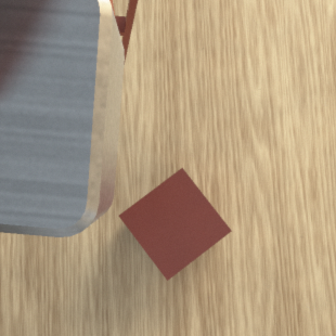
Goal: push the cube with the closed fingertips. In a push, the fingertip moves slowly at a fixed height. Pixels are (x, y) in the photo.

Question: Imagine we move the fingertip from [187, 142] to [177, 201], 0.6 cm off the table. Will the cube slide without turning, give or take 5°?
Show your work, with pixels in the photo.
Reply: In the photo, it goes mostly down.
The center of mass is at [173, 226].
The push's line passes through the center of mass.
Pushing down, through the center of mass, slides it with almost no turn.
Answer: Yes
